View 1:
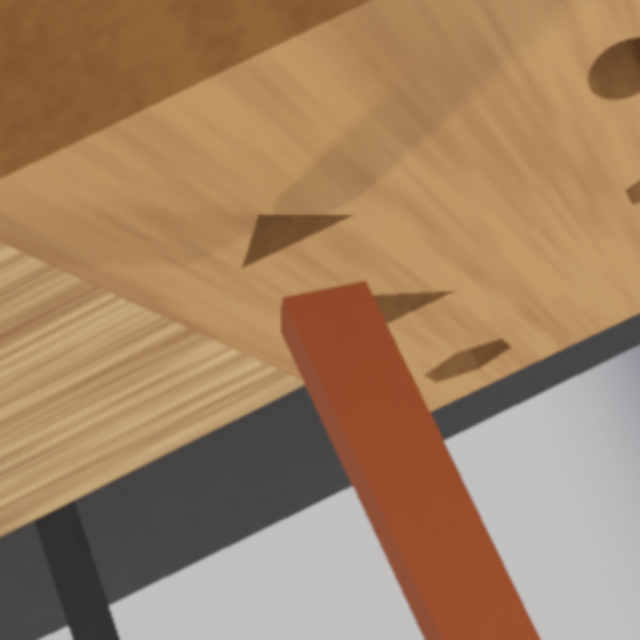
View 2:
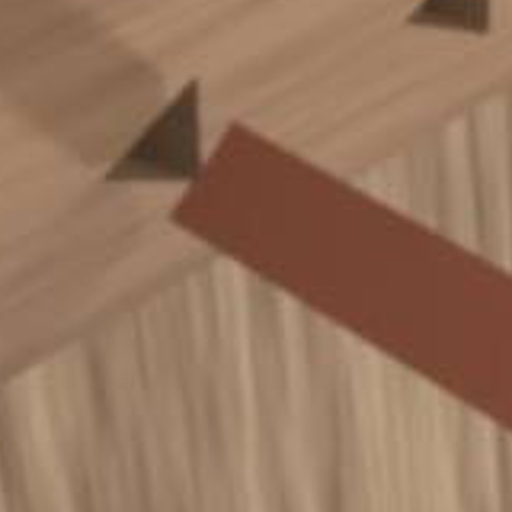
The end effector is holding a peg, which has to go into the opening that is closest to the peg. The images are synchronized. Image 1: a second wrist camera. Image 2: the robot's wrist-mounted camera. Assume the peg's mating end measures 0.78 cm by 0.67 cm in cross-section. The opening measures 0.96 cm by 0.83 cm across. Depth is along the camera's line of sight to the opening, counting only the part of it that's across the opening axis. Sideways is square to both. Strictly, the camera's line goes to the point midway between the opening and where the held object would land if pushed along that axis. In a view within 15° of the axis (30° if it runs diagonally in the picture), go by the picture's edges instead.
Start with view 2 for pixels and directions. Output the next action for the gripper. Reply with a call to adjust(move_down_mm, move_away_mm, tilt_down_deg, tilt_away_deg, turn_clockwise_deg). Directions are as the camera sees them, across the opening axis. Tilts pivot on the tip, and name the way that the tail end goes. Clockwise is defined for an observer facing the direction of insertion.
adjust(0.0, -0.4, 3, 2, 9)
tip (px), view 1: [309, 303]
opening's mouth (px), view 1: [285, 233]
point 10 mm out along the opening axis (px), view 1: [332, 353]
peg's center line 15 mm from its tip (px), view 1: [396, 486]
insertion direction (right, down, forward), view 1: [-0.40, -0.87, 0.29]
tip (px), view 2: [218, 180]
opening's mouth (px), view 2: [167, 145]
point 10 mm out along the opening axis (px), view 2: [251, 205]
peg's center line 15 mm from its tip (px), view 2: [359, 263]
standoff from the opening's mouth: 5.7 mm
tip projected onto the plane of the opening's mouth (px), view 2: [171, 147]
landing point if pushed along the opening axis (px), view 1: [283, 235]
